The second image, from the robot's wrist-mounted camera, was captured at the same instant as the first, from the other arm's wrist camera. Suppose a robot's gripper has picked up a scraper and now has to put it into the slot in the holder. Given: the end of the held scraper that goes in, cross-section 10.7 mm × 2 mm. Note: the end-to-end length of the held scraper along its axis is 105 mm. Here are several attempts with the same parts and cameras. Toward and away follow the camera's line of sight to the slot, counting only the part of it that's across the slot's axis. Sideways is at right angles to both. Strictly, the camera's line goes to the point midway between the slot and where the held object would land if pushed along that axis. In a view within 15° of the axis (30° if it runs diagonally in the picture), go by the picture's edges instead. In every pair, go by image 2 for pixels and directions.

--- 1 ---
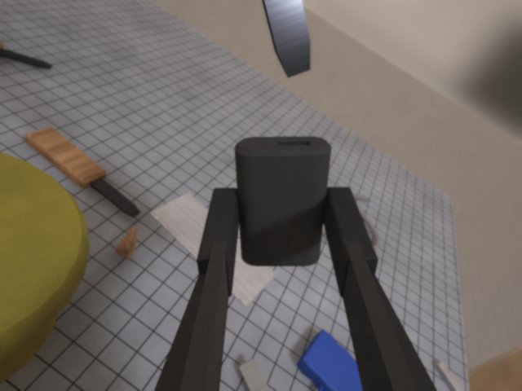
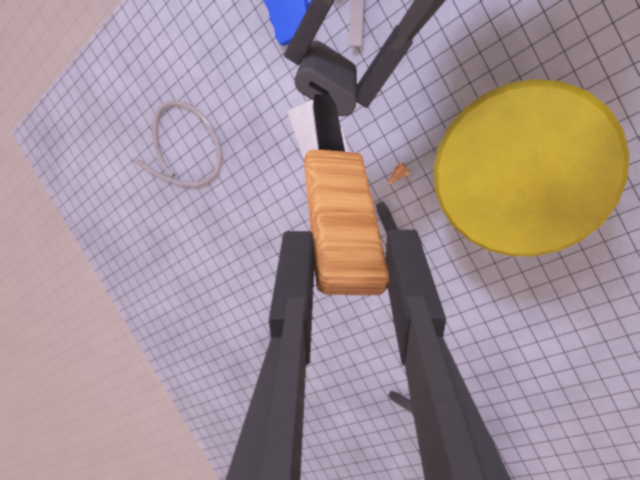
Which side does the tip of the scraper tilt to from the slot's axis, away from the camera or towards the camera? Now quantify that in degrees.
towards, 12°
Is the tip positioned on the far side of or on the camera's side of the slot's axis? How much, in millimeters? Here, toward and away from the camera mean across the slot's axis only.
camera's side, 7 mm
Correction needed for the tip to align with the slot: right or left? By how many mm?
left, 2 mm
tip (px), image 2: (322, 95)
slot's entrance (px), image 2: (319, 89)
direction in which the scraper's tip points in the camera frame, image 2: [-0.08, -0.79, 0.60]
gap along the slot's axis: 27 mm

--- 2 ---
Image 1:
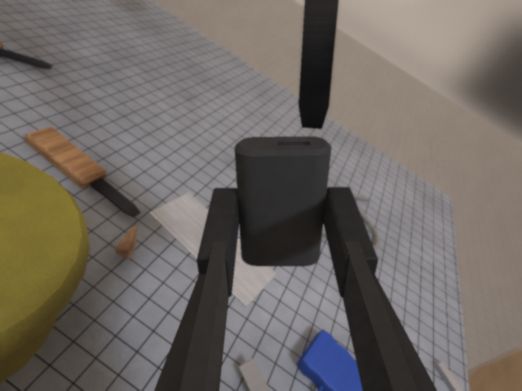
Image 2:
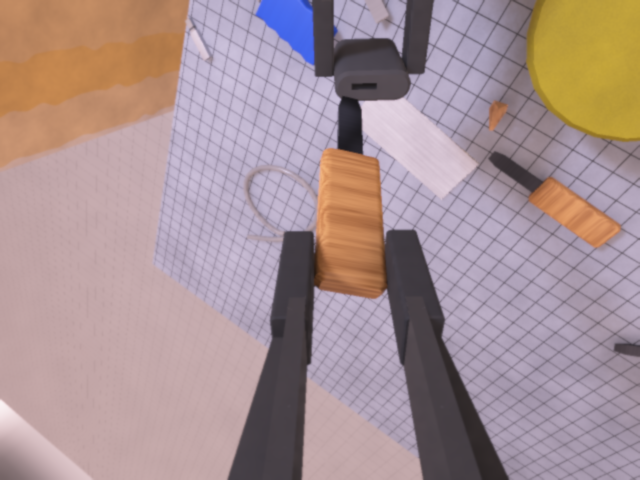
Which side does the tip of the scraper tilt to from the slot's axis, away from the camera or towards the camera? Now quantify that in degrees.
towards, 12°
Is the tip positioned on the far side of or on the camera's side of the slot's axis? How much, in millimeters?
far side, 3 mm
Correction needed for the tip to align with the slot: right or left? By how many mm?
right, 7 mm
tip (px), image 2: (349, 98)
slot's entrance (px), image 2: (364, 86)
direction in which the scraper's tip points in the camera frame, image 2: [0.05, -0.78, 0.62]
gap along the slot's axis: 4 mm

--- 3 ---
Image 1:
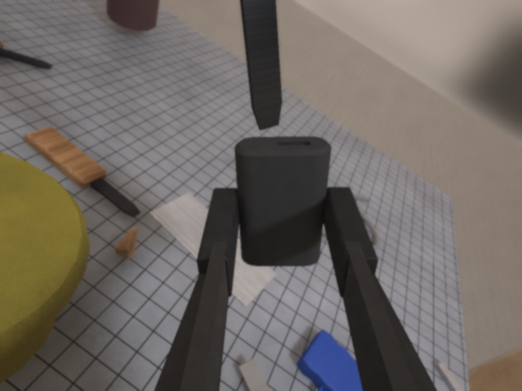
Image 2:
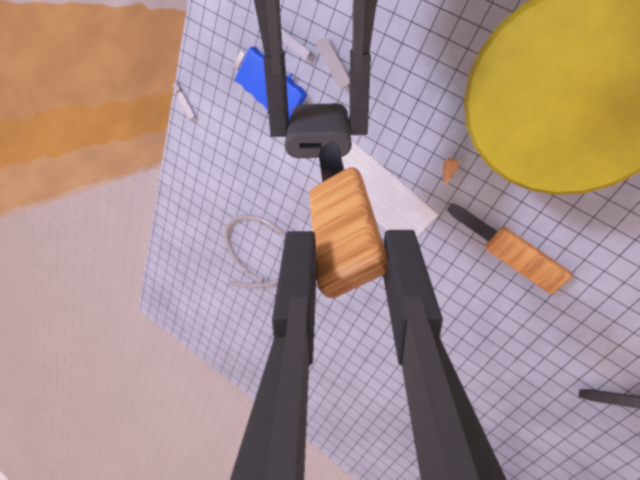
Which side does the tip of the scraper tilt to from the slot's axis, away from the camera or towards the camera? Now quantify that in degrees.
towards, 3°
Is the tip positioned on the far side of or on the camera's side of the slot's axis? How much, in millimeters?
camera's side, 4 mm
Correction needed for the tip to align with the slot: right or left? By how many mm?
left, 9 mm
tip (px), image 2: (327, 144)
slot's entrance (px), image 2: (310, 145)
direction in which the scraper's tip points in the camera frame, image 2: [-0.05, -0.58, 0.81]
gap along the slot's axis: 8 mm

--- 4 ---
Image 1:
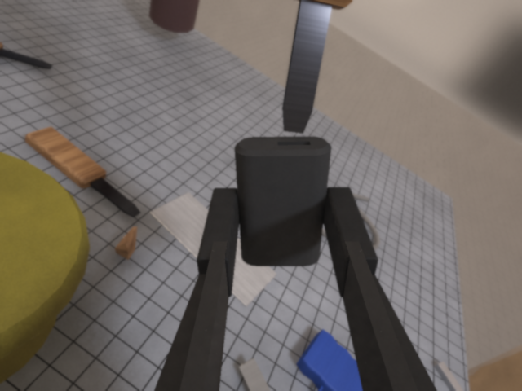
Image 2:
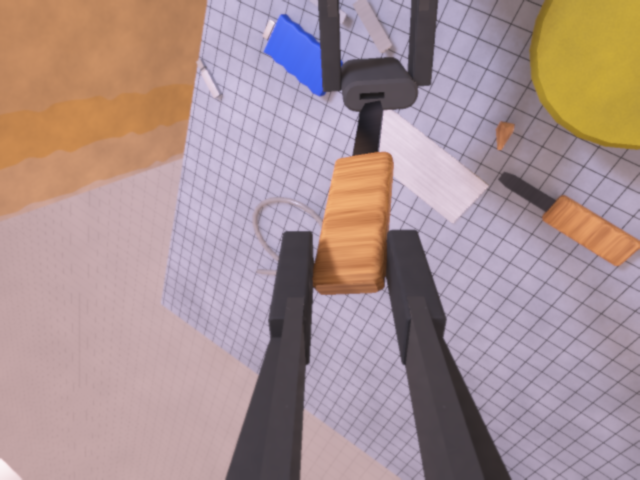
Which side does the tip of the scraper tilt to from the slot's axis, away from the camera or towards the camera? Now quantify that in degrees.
towards, 13°
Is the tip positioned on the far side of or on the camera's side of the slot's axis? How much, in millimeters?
far side, 2 mm
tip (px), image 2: (372, 102)
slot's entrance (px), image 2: (372, 95)
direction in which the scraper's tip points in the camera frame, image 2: [0.17, -0.76, 0.63]
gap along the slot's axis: 3 mm
